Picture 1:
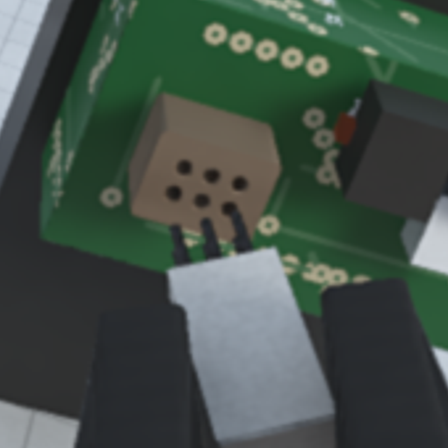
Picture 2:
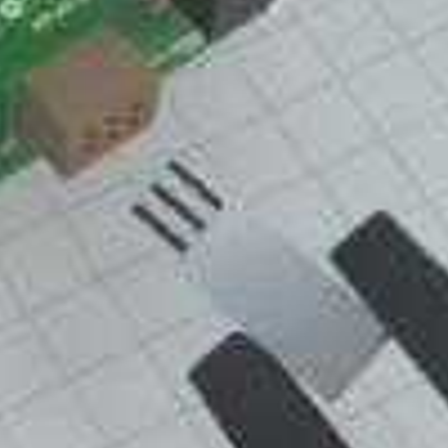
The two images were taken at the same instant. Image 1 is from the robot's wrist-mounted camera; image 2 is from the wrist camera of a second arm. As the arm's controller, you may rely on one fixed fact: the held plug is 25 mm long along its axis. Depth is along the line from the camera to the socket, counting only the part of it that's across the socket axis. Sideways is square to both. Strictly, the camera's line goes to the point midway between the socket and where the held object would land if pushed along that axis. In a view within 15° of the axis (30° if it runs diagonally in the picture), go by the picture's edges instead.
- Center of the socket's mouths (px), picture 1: [206, 189]
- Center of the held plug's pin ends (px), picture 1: [206, 234]
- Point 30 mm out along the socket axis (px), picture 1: [238, 394]
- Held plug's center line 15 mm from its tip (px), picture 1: [247, 359]
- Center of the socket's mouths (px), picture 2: [111, 129]
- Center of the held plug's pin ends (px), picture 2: [154, 186]
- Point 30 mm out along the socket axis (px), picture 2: [318, 362]
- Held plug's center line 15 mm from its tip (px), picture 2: [276, 292]
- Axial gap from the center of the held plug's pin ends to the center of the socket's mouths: 7 mm
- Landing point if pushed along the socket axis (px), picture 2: [108, 134]
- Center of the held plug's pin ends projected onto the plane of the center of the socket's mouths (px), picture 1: [200, 193]
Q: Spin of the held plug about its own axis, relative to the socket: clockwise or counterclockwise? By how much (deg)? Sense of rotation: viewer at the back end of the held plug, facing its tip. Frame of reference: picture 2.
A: 26° counterclockwise
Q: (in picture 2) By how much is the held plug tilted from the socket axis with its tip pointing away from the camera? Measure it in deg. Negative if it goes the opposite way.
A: -9
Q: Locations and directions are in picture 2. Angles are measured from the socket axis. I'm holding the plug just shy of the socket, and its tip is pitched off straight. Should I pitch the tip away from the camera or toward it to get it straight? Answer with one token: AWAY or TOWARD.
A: AWAY
